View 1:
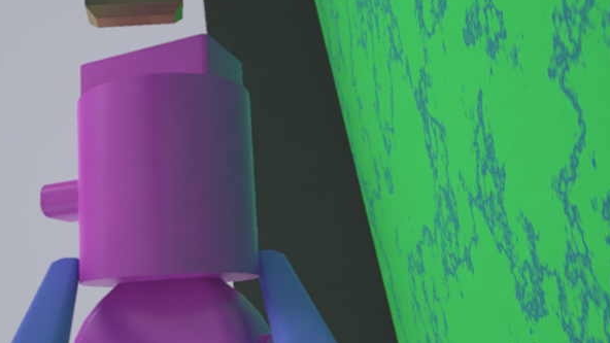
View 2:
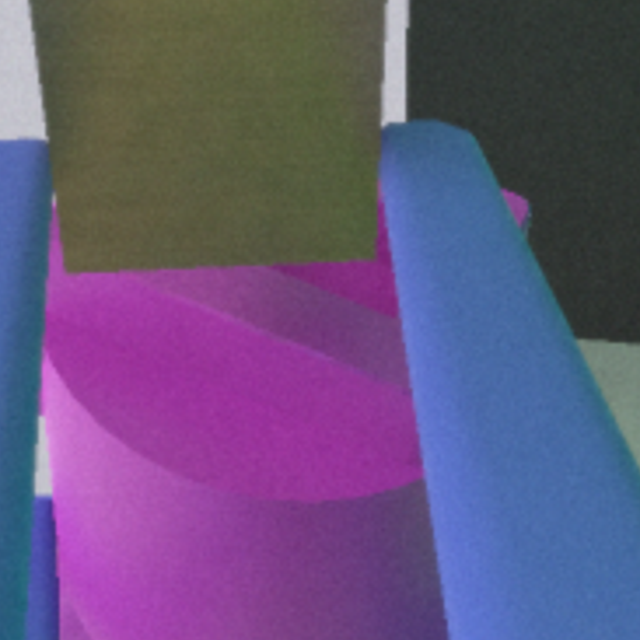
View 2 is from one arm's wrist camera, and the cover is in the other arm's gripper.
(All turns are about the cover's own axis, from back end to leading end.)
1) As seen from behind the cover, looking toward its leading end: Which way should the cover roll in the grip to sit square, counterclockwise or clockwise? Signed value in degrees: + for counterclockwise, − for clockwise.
-29
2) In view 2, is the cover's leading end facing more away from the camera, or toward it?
Toward
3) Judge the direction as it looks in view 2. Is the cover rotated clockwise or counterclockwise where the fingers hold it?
Clockwise
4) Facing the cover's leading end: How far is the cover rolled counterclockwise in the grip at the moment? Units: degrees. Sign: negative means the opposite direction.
-29
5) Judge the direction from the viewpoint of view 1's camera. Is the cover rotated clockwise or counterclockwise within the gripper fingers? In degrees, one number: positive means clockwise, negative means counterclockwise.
-29
